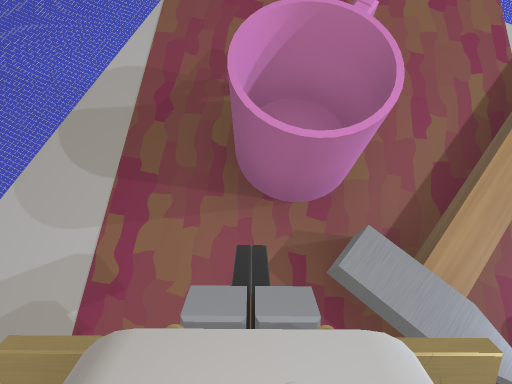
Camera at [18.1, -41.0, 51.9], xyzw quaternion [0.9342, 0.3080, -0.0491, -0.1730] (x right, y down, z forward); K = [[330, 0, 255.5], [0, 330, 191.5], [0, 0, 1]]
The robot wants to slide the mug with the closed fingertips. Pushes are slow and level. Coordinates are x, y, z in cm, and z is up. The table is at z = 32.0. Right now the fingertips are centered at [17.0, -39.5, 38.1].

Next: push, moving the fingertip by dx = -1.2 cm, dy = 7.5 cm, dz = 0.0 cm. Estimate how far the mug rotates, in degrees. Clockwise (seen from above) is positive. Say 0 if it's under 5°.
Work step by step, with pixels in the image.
The push goes from [251, 269] to [324, 127].
In the image, it goes mostly up.
The center of mass is at [305, 111]. Projected to the push's height, it's at [314, 80].
The push's line passes right of the center of mass.
Pushing up, right of the center of mass, turns it counterclockwise.
Answer: -10
